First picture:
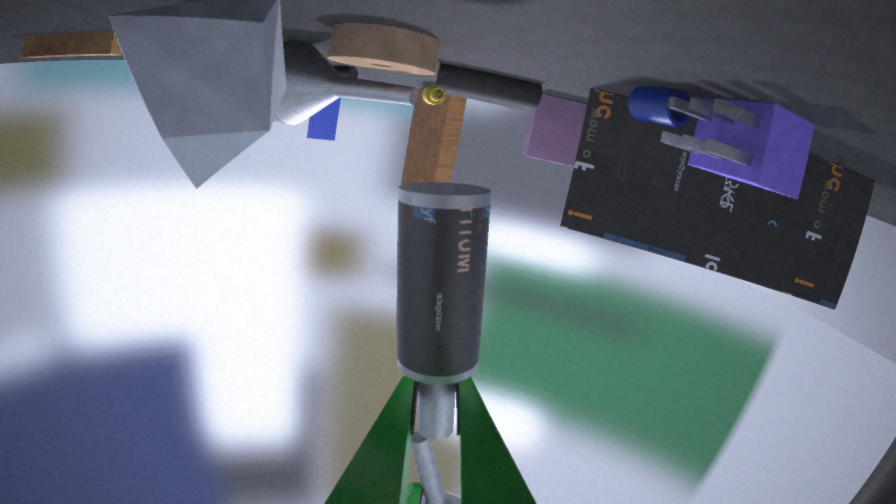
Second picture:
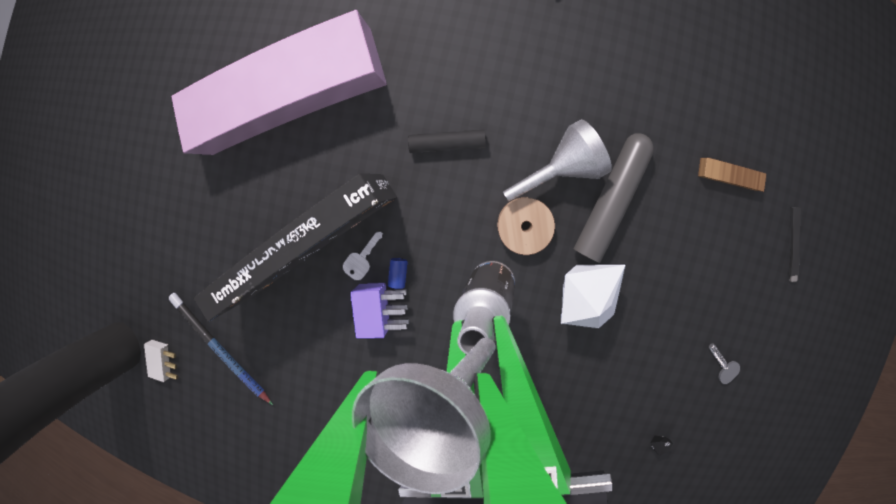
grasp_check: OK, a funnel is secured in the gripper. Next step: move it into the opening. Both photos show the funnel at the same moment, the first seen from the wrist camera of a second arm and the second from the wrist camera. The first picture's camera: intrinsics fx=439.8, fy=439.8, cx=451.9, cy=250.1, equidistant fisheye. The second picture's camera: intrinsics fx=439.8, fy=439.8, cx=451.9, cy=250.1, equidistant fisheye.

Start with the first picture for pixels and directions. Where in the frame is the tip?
x=419, y=436
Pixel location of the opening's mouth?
x=435, y=429
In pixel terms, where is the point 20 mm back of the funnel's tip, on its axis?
x=427, y=469
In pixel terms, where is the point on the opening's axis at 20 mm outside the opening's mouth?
x=434, y=464
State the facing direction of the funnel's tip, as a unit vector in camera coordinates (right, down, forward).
[-0.15, -0.94, -0.31]
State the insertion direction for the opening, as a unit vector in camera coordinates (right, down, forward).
[0.05, -0.96, -0.28]
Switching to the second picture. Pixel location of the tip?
x=486, y=345
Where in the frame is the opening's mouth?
x=473, y=342
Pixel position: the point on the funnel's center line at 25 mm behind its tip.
x=468, y=370
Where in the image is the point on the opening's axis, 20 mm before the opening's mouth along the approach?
x=466, y=361
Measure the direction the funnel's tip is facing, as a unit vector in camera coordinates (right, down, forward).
[0.37, -0.20, 0.91]
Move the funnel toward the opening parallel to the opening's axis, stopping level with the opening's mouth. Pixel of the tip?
x=487, y=343
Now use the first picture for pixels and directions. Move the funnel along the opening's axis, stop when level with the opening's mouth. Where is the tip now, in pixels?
x=419, y=430
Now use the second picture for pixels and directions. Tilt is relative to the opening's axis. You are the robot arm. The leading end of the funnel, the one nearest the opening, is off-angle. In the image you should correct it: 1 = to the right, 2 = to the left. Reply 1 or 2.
2
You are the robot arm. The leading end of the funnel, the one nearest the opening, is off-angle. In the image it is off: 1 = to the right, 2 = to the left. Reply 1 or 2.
1
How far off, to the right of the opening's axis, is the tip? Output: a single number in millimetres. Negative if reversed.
6.4
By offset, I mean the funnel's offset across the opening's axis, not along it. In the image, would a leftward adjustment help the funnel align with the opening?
Yes
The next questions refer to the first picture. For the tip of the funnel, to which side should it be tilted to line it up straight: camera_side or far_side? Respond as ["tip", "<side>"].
["tip", "far_side"]
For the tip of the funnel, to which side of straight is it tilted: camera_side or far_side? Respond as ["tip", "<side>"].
["tip", "camera_side"]
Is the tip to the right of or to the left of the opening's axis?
left
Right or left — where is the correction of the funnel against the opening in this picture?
Right
